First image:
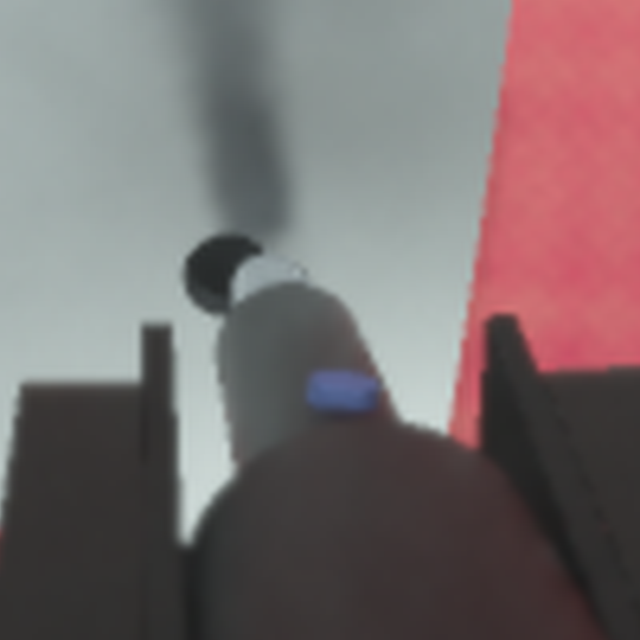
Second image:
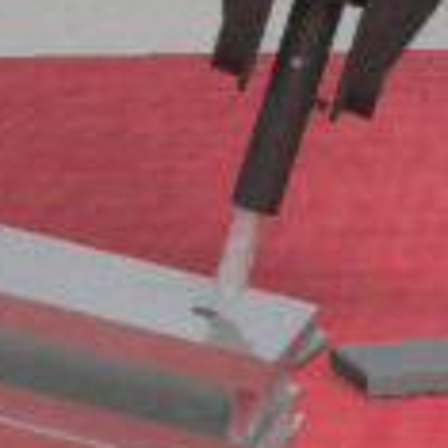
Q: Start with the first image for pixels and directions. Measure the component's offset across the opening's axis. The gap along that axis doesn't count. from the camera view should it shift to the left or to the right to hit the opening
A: to the left
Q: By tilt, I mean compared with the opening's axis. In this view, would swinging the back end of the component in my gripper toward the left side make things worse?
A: No
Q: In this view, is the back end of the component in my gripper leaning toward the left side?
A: No
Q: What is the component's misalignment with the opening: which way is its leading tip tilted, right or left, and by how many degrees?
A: Left, 6 degrees
